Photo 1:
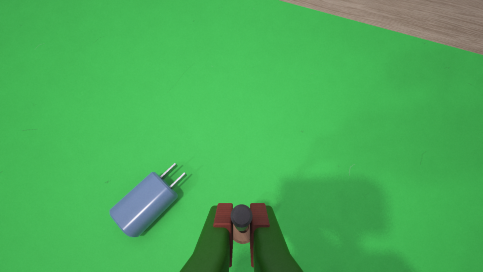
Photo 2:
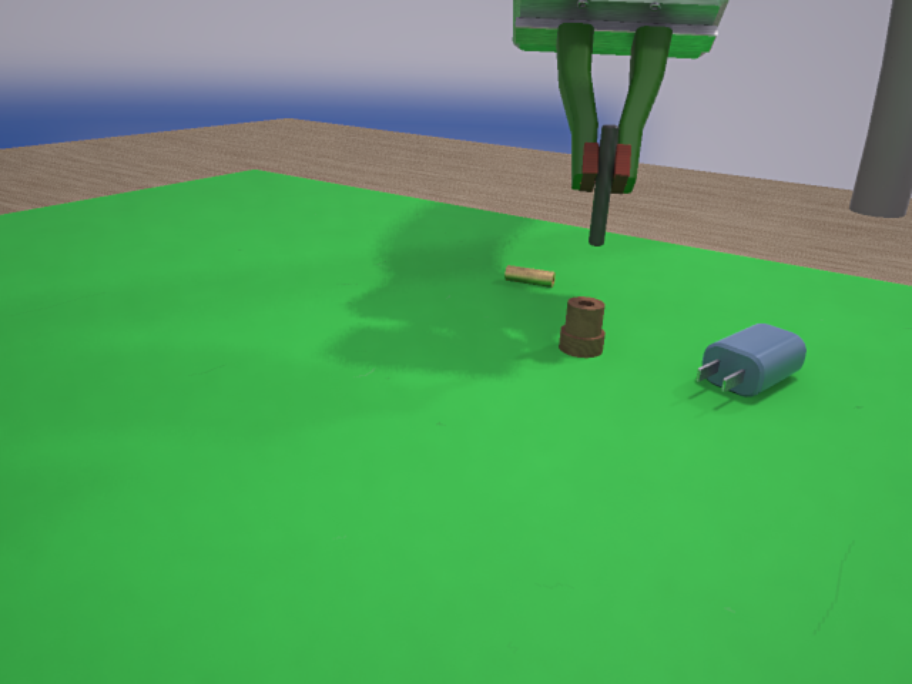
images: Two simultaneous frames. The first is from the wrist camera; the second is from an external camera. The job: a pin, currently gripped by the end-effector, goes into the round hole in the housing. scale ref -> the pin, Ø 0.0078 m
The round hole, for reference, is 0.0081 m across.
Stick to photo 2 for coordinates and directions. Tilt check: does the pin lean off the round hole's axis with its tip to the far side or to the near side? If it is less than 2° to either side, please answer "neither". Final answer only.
neither

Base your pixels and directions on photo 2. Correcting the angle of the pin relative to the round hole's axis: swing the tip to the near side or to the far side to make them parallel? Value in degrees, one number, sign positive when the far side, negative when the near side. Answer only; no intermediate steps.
-0.1

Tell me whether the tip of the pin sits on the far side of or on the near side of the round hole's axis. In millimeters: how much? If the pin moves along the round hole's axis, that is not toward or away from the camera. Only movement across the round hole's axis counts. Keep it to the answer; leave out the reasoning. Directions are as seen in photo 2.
near side, 0.3 mm
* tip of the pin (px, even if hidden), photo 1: x=241, y=224
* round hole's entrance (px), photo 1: x=243, y=226
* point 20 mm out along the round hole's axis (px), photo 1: x=243, y=225
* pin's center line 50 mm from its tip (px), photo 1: x=241, y=216
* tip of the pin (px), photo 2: x=596, y=244
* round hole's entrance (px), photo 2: x=586, y=303
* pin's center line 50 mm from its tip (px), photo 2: x=608, y=139
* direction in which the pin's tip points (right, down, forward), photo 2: [-0.04, 0.91, 0.40]
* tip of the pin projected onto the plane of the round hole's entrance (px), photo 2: x=588, y=303
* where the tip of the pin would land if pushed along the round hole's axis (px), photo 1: x=241, y=226
